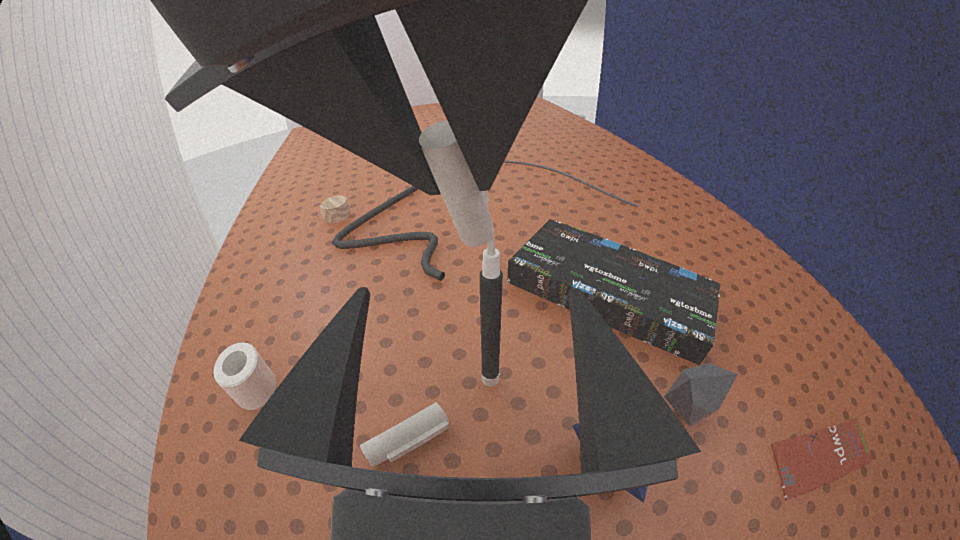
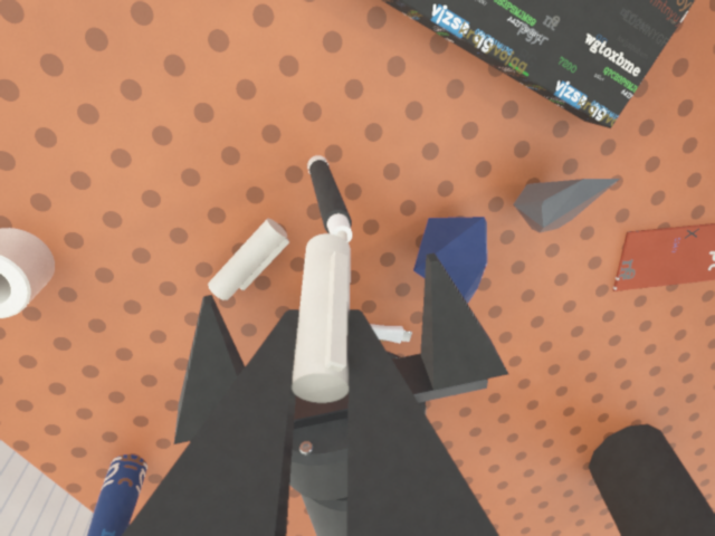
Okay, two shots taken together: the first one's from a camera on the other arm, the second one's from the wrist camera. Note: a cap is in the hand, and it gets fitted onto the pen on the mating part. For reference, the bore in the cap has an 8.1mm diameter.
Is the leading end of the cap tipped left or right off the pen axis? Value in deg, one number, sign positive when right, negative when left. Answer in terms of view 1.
11
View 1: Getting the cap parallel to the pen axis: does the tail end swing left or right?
Right
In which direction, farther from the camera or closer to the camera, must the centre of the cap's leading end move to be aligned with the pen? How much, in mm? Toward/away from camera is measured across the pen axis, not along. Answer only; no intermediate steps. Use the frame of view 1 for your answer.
Closer, 0.3 mm
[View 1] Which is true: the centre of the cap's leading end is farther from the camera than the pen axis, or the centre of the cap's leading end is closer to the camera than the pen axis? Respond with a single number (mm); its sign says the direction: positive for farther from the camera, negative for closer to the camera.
0.3
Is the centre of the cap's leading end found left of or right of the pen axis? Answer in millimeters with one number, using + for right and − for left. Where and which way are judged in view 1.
-4.8
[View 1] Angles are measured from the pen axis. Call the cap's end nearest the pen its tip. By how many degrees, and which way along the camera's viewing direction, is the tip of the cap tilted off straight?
19° away from the camera
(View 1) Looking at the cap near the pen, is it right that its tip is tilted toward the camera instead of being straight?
No
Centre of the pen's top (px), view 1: x=491, y=238
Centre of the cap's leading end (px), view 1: x=477, y=232
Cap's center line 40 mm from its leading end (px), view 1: x=443, y=140
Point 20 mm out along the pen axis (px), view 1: x=491, y=186
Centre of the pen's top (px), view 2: x=344, y=243
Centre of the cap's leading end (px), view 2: x=328, y=249
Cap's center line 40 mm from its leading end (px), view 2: x=320, y=378
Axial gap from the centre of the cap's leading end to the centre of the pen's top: 2.2 mm
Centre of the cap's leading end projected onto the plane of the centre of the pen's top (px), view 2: x=327, y=246
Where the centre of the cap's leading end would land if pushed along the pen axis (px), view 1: x=477, y=238
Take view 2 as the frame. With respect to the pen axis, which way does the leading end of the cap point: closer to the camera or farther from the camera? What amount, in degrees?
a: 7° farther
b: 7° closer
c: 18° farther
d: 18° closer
d
